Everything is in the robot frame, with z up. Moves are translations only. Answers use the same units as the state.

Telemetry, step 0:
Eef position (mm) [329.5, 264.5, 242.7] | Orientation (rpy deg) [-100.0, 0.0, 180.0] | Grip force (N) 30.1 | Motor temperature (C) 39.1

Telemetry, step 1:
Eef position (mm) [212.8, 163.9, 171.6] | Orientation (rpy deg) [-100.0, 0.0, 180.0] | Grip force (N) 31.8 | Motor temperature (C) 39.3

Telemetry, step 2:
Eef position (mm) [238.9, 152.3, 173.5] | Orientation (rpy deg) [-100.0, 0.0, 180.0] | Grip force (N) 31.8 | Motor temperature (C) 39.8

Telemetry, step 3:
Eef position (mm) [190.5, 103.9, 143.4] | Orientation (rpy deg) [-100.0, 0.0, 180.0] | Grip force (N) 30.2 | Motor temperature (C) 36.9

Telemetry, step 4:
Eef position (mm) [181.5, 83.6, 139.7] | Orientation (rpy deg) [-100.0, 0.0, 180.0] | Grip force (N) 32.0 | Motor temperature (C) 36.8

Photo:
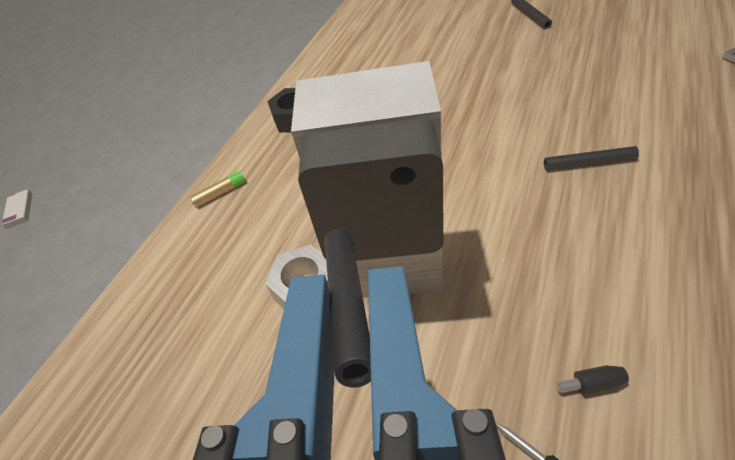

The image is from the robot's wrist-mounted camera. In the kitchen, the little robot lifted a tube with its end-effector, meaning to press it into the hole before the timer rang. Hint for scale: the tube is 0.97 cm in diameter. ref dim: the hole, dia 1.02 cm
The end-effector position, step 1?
[212.8, 163.9, 171.6]
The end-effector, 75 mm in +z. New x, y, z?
[181.5, 83.6, 214.7]
